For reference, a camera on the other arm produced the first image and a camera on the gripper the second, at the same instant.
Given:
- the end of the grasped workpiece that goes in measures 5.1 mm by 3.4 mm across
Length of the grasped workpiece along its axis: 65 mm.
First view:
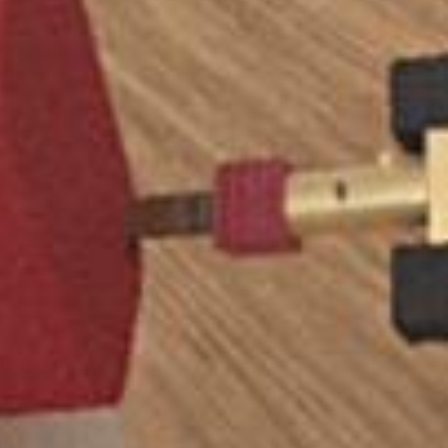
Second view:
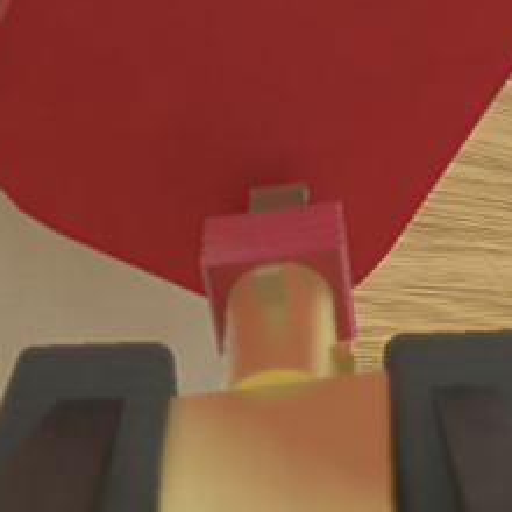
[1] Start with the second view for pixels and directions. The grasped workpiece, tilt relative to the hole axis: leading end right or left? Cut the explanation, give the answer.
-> Right
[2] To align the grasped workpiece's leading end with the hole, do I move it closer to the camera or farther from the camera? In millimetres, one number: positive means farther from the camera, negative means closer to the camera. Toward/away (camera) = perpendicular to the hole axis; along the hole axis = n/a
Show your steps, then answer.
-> The second view: leading end at (280, 201), hole at (271, 256)
The first view: leading end at (128, 219), hole at (131, 244)
Let g be the gap along the axis, d the offset away from the second view's camera, and s the offset to the right in the second view
s ≈ 1.9 mm
In the second view it looks -4.9 mm out along the axis: 0.51 g + 0.86 d - 0.01 s = -4.9
In the first view it looks 0.0 mm out along the axis: 0.97 g + 0.23 d + 0.05 s = 0.0
Solving: g = 1.5 mm, d = -6.5 mm
So: 6.5
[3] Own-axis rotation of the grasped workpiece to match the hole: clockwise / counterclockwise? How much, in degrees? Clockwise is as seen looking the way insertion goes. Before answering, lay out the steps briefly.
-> Across its leading end, its midline runs from (253, 205) to (307, 198)
Matched to the hole, that would run from (256, 188) to (303, 214)
So it's rolled about 38° counterclockwise
So: Clockwise, 38°
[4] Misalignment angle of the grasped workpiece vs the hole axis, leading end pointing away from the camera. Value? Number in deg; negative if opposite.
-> 9
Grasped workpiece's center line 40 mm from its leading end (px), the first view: (423, 194)
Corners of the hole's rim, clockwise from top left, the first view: (130, 220), (137, 243), (132, 269), (125, 246)
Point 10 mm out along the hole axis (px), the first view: (201, 236)
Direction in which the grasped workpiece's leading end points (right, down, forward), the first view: [-0.98, 0.09, 0.17]
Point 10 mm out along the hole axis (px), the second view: (280, 311)
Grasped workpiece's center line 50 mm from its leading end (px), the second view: (280, 486)
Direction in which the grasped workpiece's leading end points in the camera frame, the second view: [-0.05, -0.50, 0.86]
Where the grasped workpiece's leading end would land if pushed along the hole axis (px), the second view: (278, 194)
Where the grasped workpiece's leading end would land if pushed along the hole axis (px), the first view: (117, 221)
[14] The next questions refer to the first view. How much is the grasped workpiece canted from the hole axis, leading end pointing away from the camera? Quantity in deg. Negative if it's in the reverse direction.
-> 9
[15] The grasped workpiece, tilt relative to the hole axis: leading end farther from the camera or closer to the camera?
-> Farther
